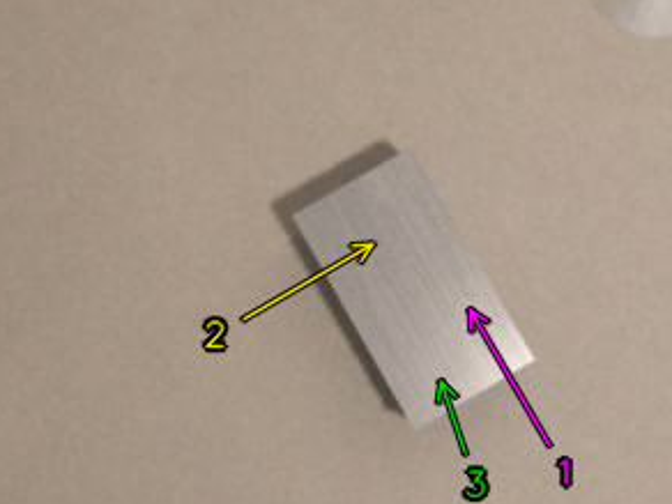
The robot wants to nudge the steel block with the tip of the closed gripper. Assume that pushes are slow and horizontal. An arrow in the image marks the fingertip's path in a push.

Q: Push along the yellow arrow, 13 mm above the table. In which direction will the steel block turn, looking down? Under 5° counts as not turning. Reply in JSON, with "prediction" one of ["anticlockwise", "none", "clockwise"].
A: {"prediction": "clockwise"}
